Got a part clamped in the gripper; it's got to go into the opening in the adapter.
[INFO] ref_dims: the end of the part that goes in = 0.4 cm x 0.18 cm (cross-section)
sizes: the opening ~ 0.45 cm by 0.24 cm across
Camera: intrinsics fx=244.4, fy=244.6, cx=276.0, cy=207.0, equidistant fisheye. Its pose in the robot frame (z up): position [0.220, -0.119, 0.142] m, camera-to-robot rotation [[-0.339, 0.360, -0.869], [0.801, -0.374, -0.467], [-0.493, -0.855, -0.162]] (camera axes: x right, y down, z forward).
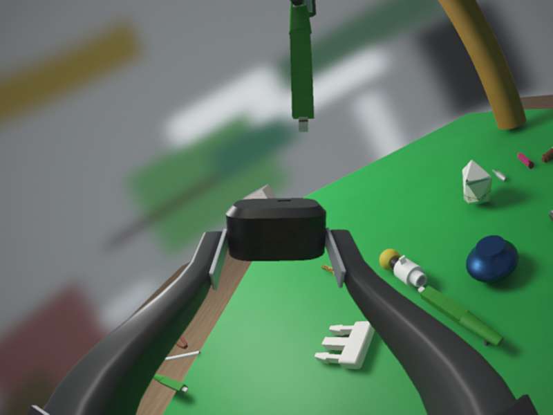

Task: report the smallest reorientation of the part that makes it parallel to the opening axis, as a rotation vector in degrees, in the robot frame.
[-1, 4, -2]
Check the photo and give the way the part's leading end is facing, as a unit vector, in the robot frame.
[0.24, -0.43, -0.87]
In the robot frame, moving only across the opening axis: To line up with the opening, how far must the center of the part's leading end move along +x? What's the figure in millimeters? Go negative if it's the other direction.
24.0
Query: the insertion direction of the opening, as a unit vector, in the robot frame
[0.16, -0.45, -0.88]
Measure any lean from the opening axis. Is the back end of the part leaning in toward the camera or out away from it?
away
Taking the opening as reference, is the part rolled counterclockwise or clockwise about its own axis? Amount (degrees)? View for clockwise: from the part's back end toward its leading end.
Hard to tell from this view: probably between 34° clockwise and 15° counterclockwise. A closer look or another angle would help.
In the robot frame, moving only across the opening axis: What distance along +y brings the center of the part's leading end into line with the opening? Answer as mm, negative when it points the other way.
1.1
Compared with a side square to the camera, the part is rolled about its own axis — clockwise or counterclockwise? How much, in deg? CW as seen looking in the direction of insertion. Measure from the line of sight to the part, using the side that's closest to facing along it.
Can't tell exactly from this view: probably between 36° clockwise and 14° counterclockwise. I'd look again from closer, or from another side.
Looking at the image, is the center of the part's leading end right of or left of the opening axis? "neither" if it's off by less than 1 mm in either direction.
Right
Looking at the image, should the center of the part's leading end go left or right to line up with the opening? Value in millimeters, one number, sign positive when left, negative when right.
7.5
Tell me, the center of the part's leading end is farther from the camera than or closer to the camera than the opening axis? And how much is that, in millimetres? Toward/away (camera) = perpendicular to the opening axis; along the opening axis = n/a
Farther, 23.1 mm
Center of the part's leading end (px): [303, 131]
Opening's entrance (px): [284, 200]
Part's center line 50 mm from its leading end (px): [300, 31]
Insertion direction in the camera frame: [0.01, 0.98, 0.21]
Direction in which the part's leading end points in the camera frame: [0.01, 0.99, 0.13]
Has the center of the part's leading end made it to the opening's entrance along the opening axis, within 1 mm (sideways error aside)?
No
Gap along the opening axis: 25.4 mm
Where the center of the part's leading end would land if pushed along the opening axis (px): [303, 190]
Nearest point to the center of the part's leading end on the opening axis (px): [283, 125]
